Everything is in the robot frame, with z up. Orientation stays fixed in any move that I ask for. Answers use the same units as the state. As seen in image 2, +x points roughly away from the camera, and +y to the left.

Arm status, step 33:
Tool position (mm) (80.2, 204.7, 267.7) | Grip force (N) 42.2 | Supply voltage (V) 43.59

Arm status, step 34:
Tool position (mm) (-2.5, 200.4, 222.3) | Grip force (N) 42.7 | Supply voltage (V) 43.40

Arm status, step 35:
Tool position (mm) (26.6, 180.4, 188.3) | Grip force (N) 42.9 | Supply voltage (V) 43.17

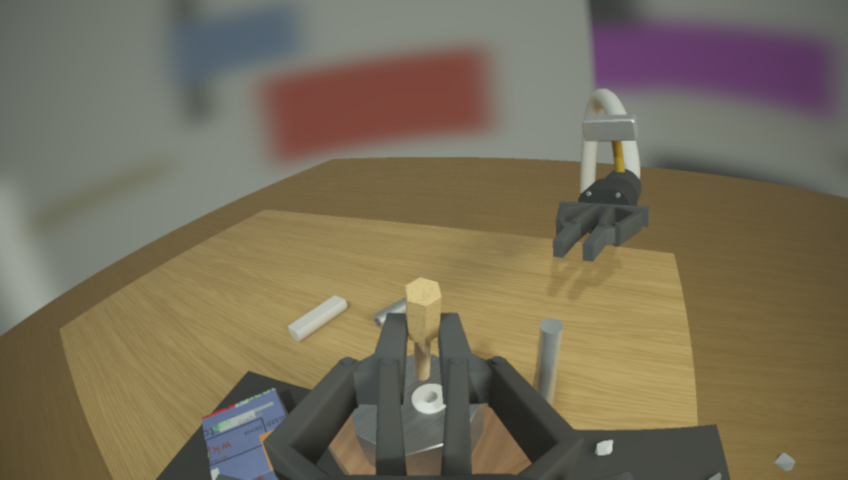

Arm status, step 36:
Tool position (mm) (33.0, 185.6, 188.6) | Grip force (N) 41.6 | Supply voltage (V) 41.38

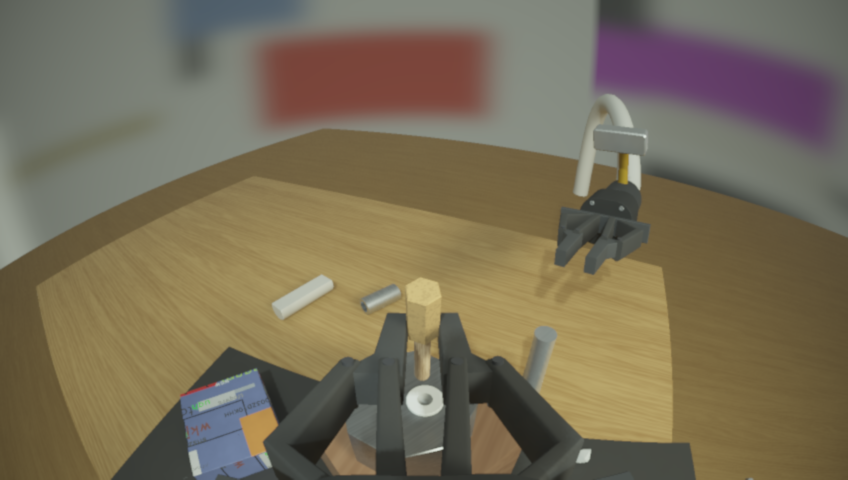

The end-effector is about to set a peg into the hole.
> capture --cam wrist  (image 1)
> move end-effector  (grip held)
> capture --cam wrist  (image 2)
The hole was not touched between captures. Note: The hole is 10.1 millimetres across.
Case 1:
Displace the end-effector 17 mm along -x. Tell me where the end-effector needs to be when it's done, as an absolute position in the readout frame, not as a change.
(16.0, 185.6, 188.6)
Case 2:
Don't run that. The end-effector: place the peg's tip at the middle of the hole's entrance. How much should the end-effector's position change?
(4.1, -1.5, -30.4)
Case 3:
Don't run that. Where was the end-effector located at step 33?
(80.2, 204.7, 267.7)
